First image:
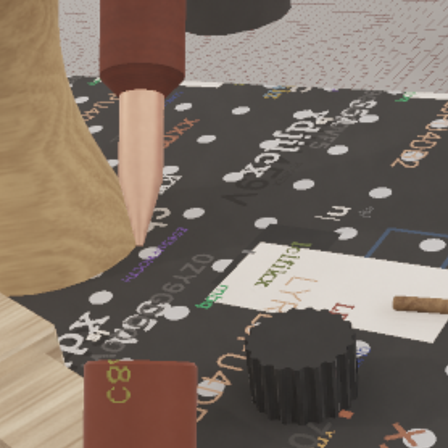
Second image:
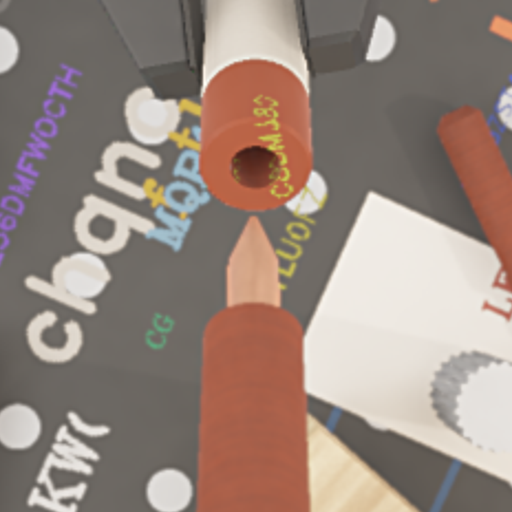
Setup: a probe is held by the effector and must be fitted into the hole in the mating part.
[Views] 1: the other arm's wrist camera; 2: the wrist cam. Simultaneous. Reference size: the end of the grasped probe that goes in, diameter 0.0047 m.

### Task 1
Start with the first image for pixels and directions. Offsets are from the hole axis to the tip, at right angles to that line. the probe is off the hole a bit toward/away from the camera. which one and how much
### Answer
toward, 2.5 mm

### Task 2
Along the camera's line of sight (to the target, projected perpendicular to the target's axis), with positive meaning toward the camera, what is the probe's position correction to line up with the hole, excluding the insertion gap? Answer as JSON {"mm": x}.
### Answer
{"mm": -2.5}
